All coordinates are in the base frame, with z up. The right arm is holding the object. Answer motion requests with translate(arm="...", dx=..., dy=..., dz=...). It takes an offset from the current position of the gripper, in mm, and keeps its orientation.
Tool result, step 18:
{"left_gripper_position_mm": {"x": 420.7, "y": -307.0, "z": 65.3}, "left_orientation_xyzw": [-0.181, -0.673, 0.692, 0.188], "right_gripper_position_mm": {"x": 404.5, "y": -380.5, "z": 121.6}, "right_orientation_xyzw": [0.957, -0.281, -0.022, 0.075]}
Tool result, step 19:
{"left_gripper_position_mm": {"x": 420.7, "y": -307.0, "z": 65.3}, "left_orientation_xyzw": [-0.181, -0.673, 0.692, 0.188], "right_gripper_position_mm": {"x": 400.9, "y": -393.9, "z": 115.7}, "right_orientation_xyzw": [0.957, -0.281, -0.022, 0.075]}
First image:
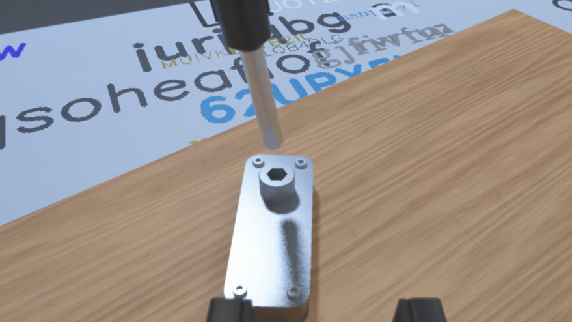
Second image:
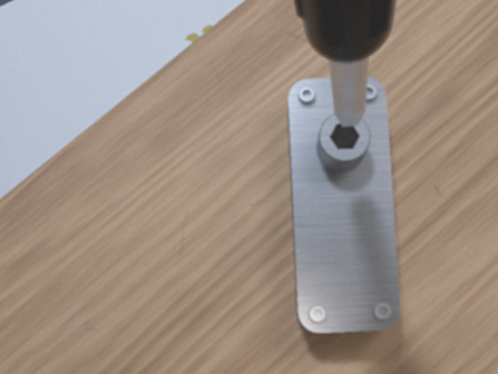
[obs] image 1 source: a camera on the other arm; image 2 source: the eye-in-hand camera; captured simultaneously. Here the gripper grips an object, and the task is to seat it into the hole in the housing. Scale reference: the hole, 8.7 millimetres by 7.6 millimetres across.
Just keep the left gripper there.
translate(arm="left", dx=0.0, dy=0.0, dz=0.0)
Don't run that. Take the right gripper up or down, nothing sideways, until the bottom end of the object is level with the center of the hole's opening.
translate(arm="right", dx=0.0, dy=0.0, dz=-16.0)
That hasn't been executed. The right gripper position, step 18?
{"x": 404.5, "y": -380.5, "z": 121.6}
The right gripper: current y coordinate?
-393.9 mm
